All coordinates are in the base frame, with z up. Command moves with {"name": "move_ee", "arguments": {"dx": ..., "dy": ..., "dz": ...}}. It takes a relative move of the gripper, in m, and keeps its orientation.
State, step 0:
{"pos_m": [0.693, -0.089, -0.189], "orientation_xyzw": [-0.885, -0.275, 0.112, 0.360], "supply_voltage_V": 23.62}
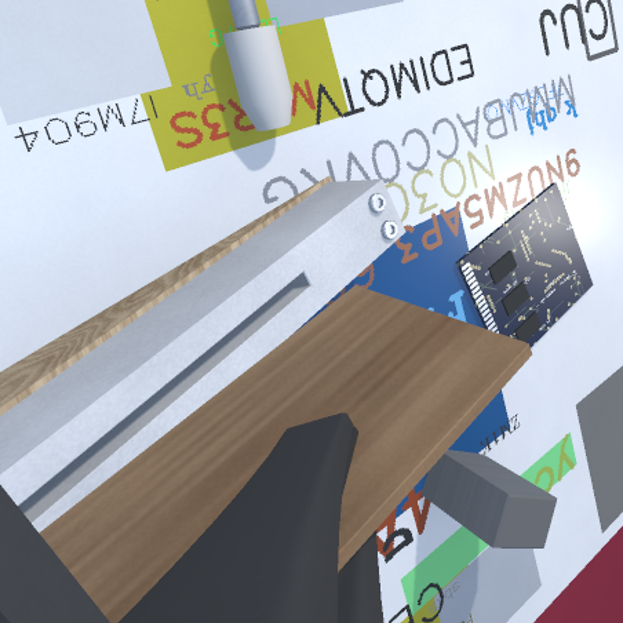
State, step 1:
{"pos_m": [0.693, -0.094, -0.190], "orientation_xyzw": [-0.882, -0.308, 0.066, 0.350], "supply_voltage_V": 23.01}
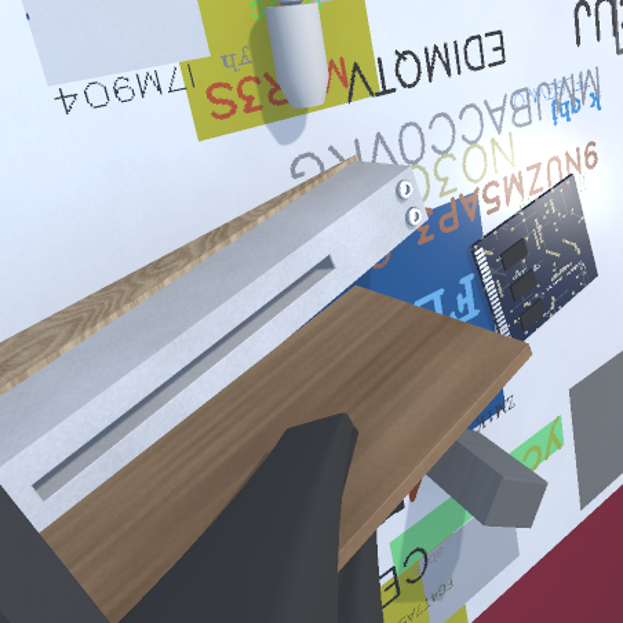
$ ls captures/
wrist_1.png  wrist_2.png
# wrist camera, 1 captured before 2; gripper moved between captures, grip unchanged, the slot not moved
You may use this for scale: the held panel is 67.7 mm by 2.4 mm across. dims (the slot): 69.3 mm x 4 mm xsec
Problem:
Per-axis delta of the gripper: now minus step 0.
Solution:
[0.000, -0.005, -0.001]
